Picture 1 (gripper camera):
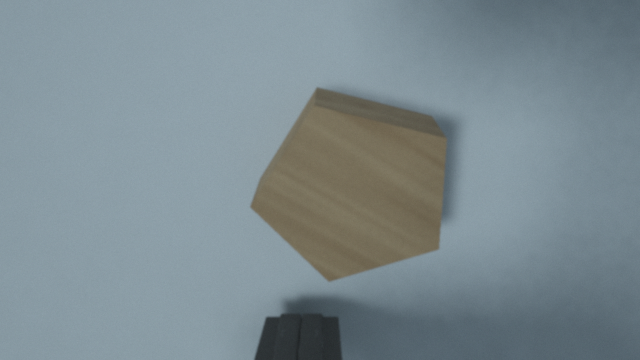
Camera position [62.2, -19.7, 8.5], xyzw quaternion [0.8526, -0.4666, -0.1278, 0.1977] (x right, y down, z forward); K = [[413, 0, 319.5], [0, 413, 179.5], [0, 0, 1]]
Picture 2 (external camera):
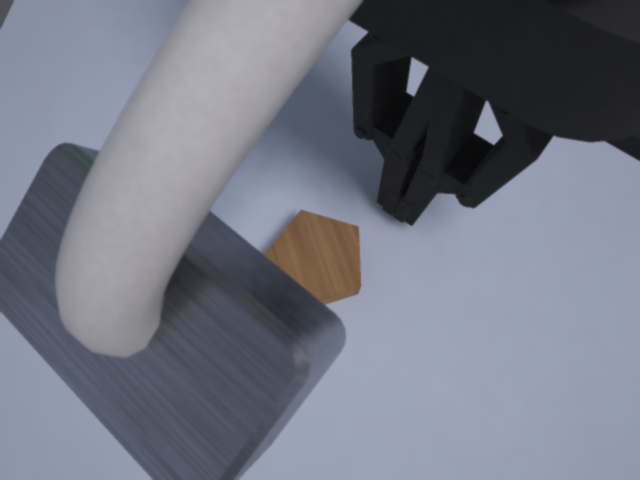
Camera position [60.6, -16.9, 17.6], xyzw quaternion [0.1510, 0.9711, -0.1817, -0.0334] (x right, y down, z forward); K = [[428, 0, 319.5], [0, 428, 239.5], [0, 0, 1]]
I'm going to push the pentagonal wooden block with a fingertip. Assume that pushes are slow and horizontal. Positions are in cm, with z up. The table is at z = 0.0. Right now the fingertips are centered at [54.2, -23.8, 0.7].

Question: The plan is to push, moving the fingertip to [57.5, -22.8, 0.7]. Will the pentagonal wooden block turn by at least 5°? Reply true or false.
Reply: false

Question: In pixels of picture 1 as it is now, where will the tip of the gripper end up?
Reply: [338, 241]
